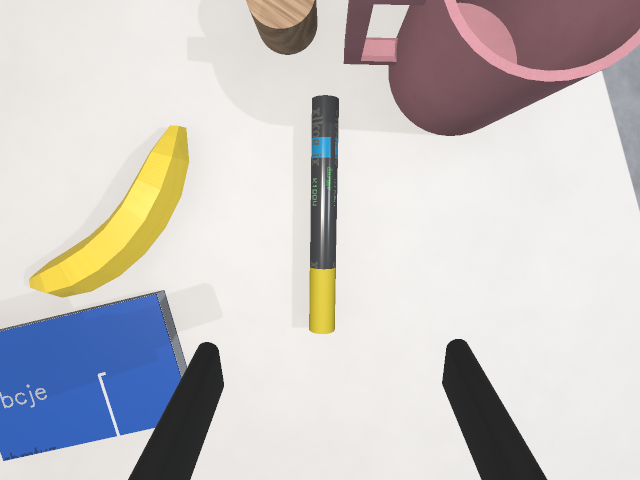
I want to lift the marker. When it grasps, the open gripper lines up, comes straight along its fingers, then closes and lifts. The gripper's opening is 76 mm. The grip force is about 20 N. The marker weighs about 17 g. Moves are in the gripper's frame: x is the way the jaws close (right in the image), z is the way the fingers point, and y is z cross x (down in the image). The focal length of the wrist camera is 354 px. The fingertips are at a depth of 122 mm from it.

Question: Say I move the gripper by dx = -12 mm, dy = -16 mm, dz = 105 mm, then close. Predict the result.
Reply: It's held firmly, and lifts cleanly.

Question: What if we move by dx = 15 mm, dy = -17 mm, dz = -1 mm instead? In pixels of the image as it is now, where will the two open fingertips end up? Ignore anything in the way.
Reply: (260, 325) and (495, 322)

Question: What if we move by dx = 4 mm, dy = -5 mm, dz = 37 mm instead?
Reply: (254, 297) and (428, 294)
